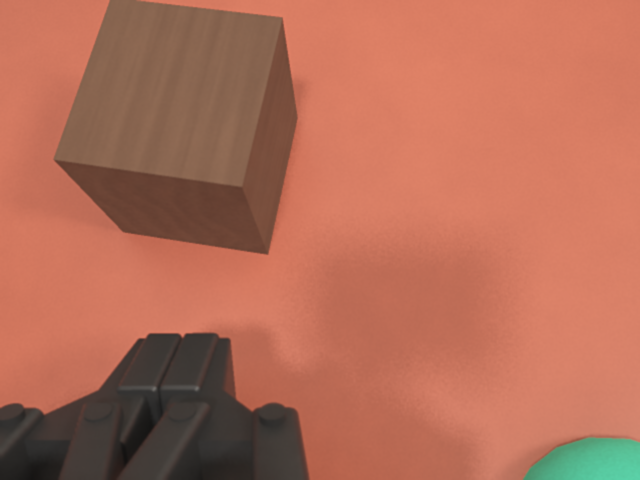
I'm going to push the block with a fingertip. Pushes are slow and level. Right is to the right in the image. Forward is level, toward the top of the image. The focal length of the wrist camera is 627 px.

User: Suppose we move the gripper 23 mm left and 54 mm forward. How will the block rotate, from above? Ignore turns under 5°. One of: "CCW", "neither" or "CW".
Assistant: CW

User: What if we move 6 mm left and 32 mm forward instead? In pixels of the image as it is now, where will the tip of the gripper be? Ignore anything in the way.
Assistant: [171, 236]

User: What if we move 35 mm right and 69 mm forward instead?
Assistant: [345, 94]
